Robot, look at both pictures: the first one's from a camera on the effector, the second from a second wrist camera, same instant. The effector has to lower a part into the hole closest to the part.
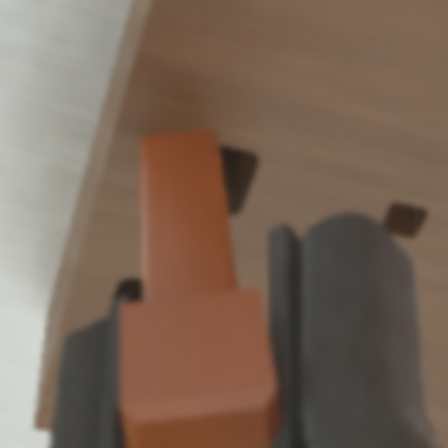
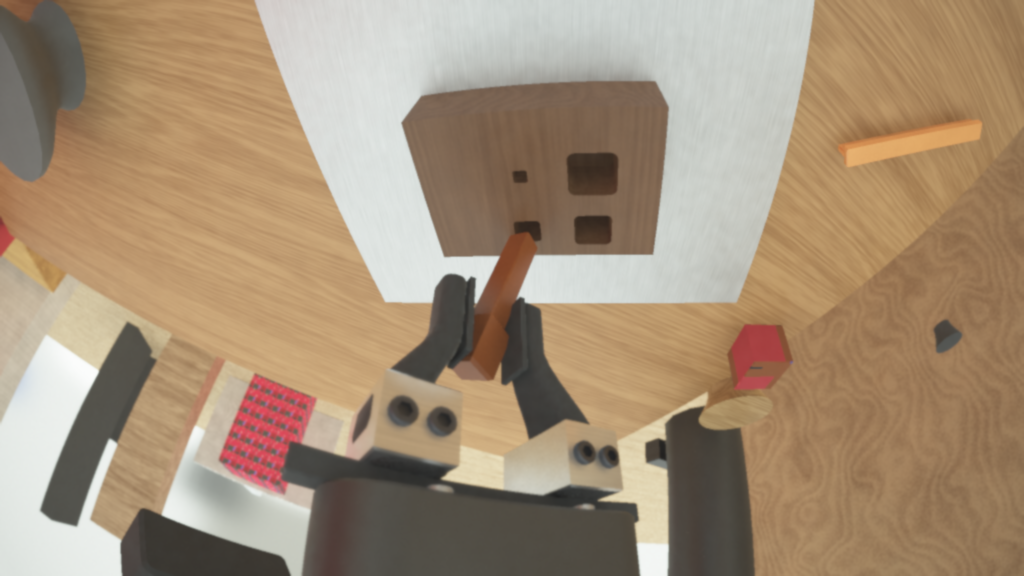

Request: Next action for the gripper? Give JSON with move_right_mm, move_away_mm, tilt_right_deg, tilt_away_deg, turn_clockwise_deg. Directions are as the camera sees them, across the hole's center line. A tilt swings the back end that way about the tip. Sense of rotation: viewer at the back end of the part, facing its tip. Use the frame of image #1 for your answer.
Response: {"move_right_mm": 3.1, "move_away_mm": 2.6, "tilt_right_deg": -3, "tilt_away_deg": 12, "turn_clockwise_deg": 21}
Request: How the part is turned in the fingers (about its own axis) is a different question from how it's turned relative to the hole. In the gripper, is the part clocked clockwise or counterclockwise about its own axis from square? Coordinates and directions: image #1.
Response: clockwise
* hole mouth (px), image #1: [210, 177]
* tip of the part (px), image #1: [182, 167]
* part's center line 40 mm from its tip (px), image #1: [199, 367]
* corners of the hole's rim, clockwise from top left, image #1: [180, 135], [262, 153], [239, 218], [159, 201]
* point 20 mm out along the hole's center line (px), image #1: [210, 298]
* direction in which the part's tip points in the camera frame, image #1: [-0.11, -0.48, 0.87]
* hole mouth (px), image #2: [527, 231]
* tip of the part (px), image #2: [523, 242]
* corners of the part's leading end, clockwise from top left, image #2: [508, 235], [528, 231], [538, 249], [518, 252]
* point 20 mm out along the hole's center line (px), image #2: [522, 272]
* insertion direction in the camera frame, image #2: [0.11, -0.74, 0.66]
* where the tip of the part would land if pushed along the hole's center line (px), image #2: [523, 239]
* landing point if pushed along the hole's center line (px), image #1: [182, 158]
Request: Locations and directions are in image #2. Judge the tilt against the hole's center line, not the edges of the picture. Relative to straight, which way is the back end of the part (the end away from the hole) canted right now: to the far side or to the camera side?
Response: Far side
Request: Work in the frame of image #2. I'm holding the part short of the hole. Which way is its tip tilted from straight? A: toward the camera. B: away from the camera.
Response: A
